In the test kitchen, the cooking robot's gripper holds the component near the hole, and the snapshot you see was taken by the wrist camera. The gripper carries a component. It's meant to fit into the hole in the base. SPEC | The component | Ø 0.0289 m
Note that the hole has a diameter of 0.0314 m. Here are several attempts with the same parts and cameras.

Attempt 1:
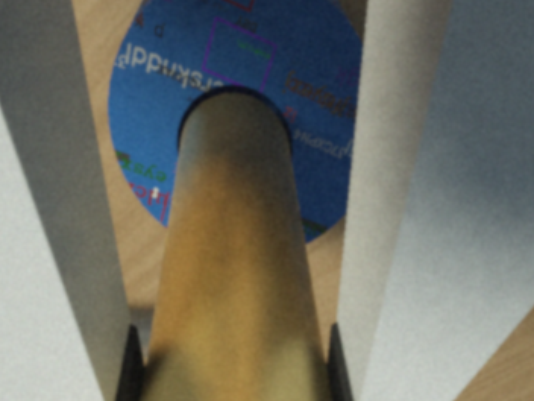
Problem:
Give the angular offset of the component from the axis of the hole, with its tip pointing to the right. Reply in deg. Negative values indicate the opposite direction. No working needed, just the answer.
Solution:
0.0

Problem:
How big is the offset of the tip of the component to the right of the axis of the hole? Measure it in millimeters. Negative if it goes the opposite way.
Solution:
0
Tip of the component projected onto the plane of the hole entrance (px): [235, 149]

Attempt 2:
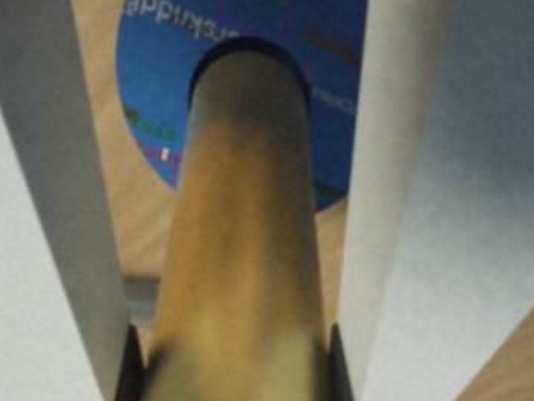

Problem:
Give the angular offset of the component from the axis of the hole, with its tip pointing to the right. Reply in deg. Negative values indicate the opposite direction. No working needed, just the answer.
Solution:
1.3

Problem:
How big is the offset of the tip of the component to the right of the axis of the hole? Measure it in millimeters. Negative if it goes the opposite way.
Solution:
0
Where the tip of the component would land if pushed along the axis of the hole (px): [249, 111]

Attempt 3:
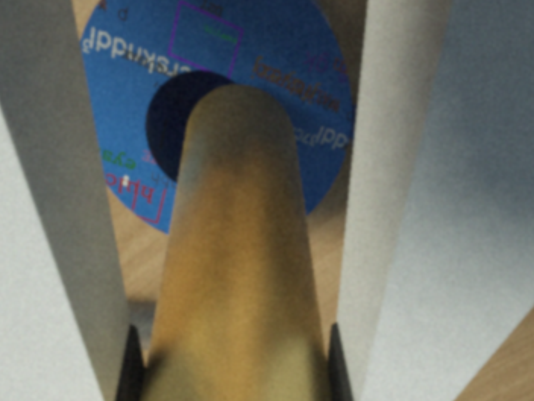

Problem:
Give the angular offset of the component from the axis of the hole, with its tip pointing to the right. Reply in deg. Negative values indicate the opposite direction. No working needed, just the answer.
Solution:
0.6

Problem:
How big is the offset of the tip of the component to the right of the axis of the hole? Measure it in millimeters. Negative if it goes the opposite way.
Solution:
10
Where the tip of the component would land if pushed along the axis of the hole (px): [241, 138]

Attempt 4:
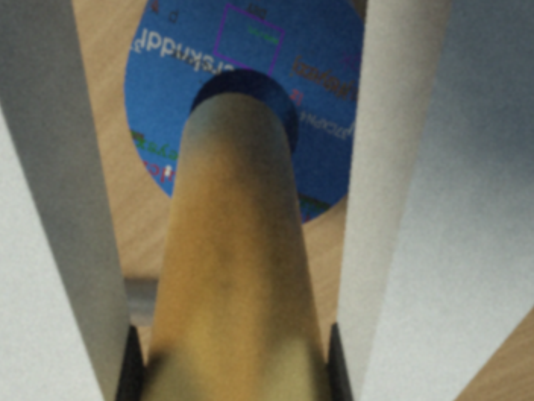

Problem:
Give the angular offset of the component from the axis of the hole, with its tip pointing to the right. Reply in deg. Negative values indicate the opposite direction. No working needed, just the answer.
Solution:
-0.5

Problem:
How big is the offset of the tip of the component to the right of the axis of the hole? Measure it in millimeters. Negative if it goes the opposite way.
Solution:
-2
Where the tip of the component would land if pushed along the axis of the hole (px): [235, 129]

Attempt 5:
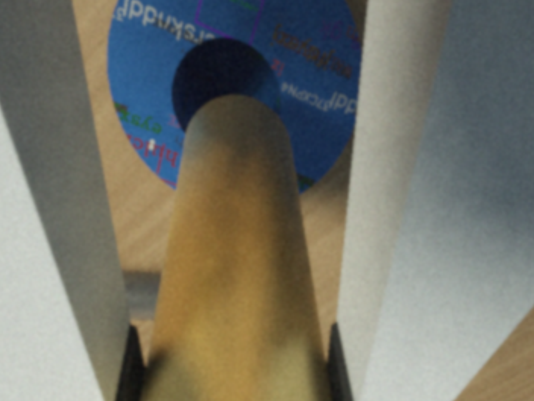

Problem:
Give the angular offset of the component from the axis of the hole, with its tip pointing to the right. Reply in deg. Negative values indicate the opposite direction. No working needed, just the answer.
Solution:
0.4

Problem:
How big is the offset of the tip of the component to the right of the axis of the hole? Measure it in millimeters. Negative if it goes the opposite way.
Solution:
3
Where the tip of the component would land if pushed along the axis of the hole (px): [237, 123]

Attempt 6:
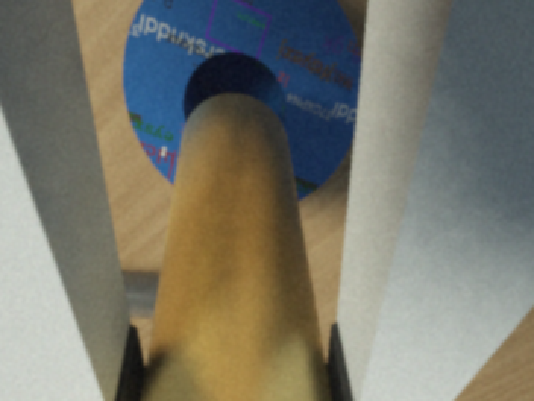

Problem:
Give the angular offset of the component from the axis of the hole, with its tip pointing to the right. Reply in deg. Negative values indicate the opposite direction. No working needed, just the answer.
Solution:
0.0

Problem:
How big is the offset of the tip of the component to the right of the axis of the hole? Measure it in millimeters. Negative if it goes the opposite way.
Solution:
0
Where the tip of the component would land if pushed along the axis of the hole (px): [235, 112]

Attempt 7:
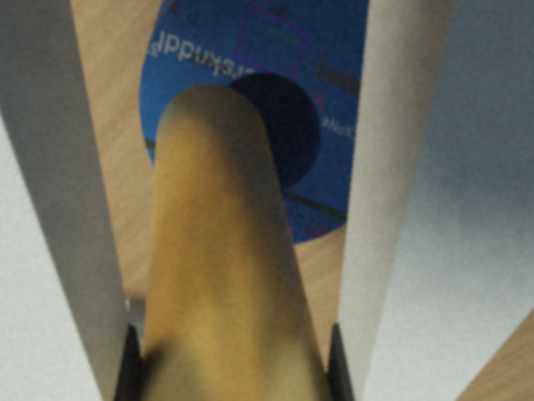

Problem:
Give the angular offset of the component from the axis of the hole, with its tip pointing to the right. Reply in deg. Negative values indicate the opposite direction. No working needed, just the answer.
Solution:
-2.6

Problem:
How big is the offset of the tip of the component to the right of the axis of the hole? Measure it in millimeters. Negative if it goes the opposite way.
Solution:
-14
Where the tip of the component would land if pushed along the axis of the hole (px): [212, 137]

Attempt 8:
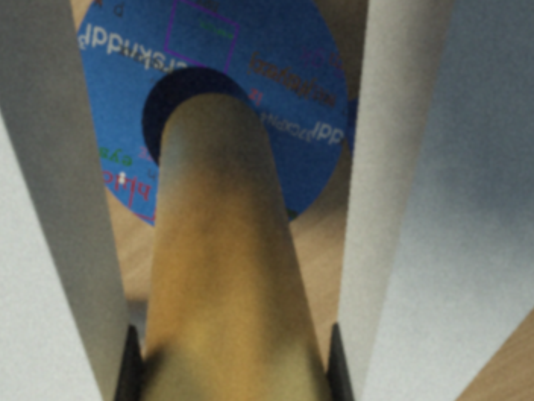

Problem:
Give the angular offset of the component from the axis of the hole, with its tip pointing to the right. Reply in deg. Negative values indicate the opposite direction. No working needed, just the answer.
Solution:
-2.2

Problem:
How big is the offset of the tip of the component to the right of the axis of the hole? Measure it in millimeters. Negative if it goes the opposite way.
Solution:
4
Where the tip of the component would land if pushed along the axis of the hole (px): [216, 146]
